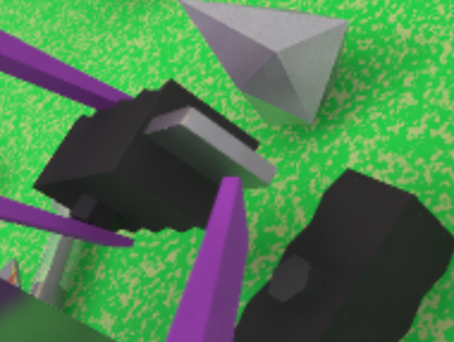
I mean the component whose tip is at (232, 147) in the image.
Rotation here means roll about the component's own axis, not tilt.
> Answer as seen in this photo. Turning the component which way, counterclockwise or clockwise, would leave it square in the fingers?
counterclockwise
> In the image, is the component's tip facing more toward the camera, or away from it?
toward
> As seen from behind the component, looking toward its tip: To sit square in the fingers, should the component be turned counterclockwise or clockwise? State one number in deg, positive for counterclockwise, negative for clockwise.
-12.4
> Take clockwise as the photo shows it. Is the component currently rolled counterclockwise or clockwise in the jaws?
clockwise
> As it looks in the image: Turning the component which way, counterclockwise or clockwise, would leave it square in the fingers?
counterclockwise
